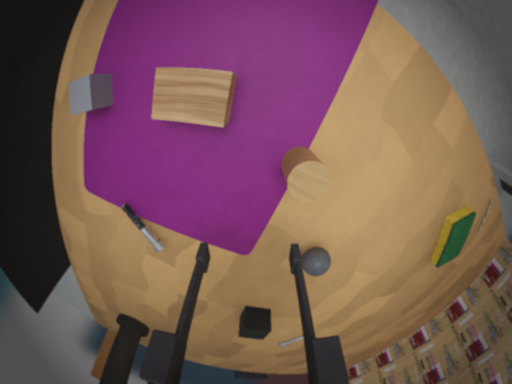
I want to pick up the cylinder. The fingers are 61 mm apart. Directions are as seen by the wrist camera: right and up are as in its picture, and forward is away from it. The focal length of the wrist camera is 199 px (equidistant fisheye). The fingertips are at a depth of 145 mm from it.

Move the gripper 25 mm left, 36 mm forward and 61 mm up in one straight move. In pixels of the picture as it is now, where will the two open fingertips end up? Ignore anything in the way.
(191, 174) and (256, 174)

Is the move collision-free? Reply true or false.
false

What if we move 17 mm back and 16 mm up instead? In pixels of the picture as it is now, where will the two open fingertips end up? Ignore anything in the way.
(202, 234) and (294, 235)

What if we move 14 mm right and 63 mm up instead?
(226, 167) and (308, 167)

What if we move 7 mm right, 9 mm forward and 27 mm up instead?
(219, 214) and (297, 214)

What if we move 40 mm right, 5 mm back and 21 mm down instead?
(261, 279) and (338, 275)

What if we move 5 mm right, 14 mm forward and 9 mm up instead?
(218, 234) and (292, 235)

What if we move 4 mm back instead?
(208, 251) and (290, 252)

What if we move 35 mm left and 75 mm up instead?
(166, 154) and (242, 151)

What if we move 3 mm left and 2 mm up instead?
(206, 248) and (286, 249)
